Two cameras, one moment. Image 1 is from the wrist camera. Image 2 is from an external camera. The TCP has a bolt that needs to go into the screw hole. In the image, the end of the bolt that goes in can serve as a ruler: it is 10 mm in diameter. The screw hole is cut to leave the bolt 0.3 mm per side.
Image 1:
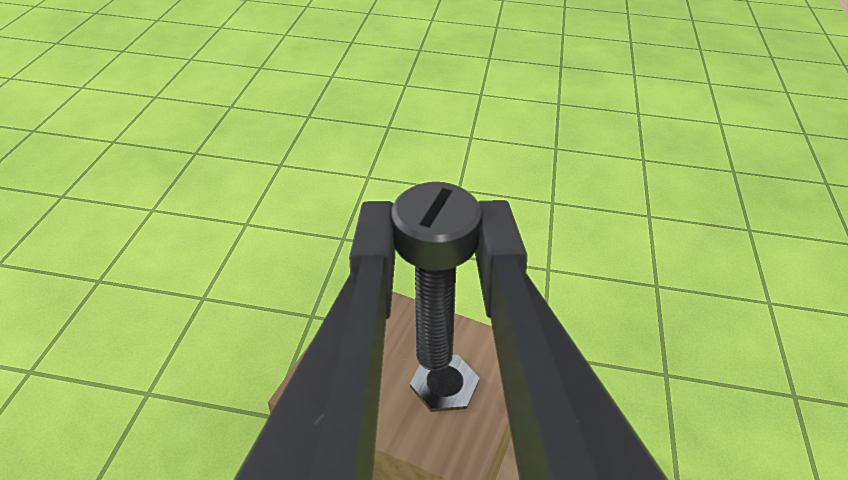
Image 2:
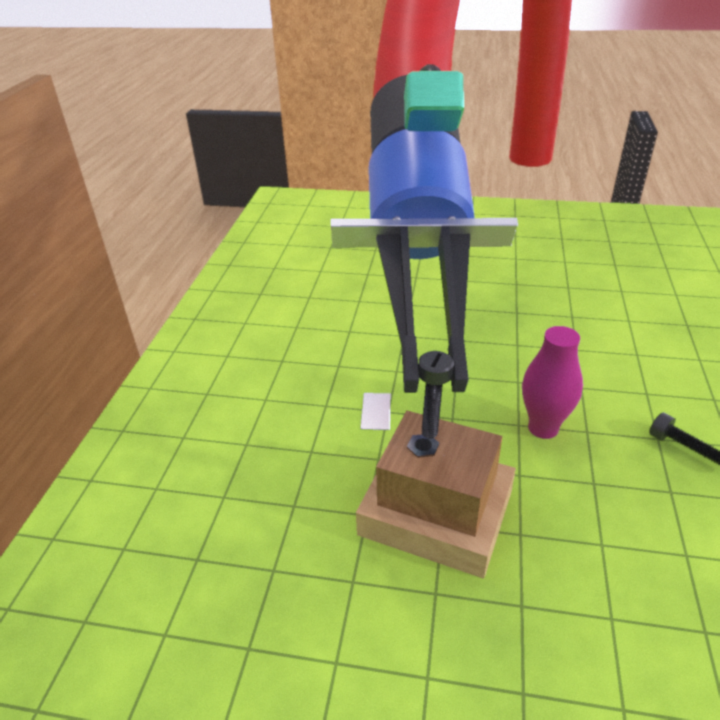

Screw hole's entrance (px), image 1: (444, 380)
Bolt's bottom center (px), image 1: (434, 356)
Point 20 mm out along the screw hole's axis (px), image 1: (448, 336)
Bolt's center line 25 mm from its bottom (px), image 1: (435, 296)
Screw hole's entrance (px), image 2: (423, 444)
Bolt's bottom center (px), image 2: (429, 433)
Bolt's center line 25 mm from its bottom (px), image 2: (432, 401)
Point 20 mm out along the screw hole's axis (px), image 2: (424, 420)
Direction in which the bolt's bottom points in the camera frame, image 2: [0.00, 0.79, 0.61]
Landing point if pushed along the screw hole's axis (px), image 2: (428, 445)
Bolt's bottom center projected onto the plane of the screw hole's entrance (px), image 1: (433, 378)
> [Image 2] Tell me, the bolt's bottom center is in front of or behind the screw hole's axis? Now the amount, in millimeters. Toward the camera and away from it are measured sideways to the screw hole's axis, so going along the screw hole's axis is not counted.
0 mm
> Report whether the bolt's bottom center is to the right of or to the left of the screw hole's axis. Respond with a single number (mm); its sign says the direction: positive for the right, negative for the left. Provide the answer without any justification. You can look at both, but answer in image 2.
3
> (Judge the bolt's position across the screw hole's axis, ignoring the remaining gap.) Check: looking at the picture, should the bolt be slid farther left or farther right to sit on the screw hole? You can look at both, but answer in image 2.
Farther left
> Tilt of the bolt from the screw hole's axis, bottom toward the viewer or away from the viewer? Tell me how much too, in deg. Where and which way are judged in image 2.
1° toward
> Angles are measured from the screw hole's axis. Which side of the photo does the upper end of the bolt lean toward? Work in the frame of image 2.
The right.
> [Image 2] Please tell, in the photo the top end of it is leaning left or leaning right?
right
